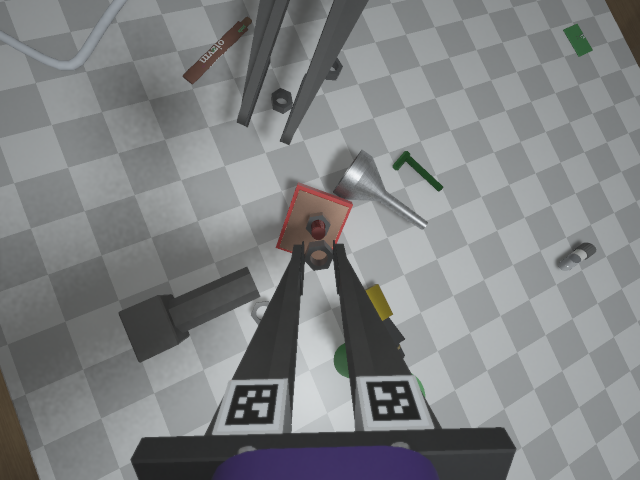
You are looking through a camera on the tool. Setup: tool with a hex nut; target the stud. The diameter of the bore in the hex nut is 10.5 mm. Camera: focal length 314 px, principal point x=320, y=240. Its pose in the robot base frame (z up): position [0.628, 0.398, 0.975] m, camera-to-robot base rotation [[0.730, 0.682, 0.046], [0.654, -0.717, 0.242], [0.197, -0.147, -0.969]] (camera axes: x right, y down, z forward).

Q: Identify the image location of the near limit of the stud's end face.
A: x=318, y=227
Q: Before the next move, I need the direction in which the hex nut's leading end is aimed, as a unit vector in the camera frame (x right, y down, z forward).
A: [-0.01, -0.39, 0.92]
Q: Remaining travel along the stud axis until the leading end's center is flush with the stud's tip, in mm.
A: 18.9 mm
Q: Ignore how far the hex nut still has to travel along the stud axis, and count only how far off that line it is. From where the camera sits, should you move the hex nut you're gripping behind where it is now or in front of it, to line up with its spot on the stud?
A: In front
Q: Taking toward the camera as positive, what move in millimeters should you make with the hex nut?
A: 5.4 mm
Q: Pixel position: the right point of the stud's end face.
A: x=325, y=233
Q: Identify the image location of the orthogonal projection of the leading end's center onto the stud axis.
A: x=318, y=244
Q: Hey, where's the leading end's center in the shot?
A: x=318, y=252
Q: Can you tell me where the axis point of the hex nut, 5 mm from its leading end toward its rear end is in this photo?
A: x=318, y=255
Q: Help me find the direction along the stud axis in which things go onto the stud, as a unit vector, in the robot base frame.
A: [-0.22, 0.48, -0.85]
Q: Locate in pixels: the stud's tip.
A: x=318, y=233
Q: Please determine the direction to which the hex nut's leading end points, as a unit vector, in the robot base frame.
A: [-0.24, 0.50, -0.84]
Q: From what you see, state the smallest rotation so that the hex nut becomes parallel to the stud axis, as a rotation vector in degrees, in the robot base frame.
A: [-1, -1, 0]
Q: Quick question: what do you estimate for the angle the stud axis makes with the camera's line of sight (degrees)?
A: 21°
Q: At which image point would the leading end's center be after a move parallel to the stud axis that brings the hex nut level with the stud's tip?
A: x=318, y=241
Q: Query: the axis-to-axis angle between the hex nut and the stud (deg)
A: 1°
